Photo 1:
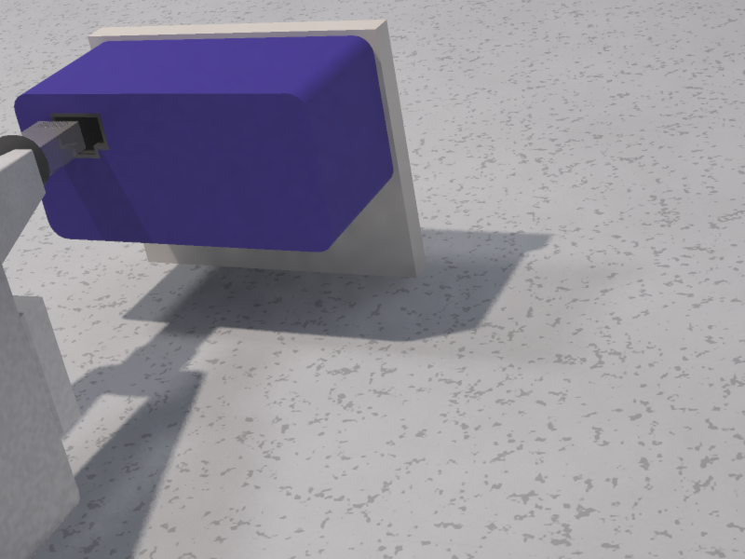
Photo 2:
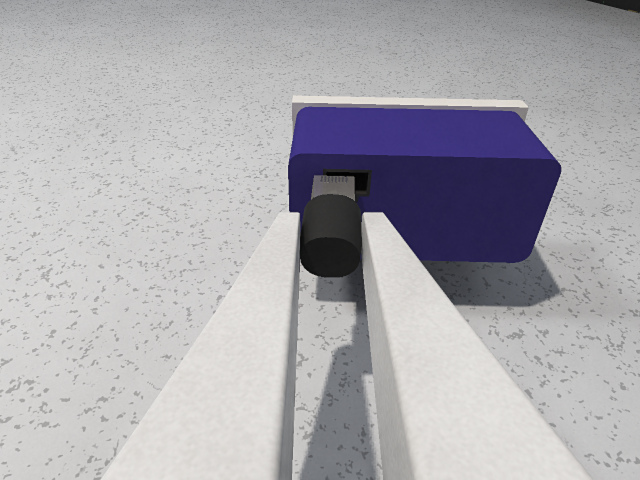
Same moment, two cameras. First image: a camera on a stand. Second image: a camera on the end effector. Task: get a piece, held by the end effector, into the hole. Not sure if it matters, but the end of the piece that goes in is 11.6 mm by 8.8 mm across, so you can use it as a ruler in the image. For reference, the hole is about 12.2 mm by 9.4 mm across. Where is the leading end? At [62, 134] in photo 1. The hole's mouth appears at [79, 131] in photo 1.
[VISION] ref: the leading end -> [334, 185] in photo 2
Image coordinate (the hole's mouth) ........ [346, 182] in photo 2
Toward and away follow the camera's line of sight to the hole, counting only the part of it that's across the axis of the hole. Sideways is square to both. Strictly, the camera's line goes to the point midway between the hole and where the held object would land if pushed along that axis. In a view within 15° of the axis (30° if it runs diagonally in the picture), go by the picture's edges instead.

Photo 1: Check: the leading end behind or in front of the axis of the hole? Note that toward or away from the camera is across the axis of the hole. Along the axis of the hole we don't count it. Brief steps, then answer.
Photo 1: leading end at [62, 134], hole at [79, 131]
Photo 2: leading end at [334, 185], hole at [346, 182]
Let g be the gap along the axis, d the offset away from photo 1's camera, and s the offset downward in photo 1
s ≈ -1.7 mm
In photo 1 it looks 3.5 mm out along the axis: 0.68 g + 0.73 d = 3.5
In photo 2 it looks -3.7 mm across the axis (right is positive): -0.92 d + 0.39 s = -3.7
Solving: g = 1.6 mm, d = 3.3 mm
=> behind

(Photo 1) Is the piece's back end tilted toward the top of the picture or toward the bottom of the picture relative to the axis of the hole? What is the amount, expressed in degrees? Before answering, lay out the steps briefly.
Leading end at [62, 134]
10 mm back along its center line: [36, 151]
If it were straight, that would be at [37, 151]
The difference has a component of 0.7 px toward the top of the picture
At about 4.53 px/mm, that's 0.7 / 4.53 = 0.2 mm
Its back end leans asin(0.2 / 10) = 1° that way, so its leading end points toward the bottom of the picture
=> 1° up

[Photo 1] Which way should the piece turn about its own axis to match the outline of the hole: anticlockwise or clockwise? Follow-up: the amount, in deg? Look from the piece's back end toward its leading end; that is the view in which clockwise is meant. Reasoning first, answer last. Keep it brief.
Across its leading end, its midline runs from [57, 116] to [68, 151]
Matched to the hole, that would run from [57, 116] to [67, 151]
So it's rolled about 1° anticlockwise
=> 1° clockwise

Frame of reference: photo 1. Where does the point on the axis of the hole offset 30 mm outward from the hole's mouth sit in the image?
[1, 187]

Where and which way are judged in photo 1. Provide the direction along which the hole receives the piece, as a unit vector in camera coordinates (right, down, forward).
[0.39, -0.49, 0.78]

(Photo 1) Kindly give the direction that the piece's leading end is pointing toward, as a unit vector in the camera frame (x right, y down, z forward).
[0.42, -0.48, 0.77]

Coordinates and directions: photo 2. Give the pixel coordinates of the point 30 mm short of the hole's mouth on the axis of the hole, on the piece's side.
[349, 245]

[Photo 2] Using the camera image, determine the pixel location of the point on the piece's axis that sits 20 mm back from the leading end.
[331, 225]

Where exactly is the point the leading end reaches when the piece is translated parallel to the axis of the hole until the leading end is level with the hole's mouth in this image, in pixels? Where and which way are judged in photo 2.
[334, 182]

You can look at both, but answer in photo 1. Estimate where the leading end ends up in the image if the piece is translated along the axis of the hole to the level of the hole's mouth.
[66, 131]

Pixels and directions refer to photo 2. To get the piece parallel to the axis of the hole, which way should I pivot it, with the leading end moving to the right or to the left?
left

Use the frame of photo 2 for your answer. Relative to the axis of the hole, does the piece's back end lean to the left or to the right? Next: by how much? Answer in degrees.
2° left
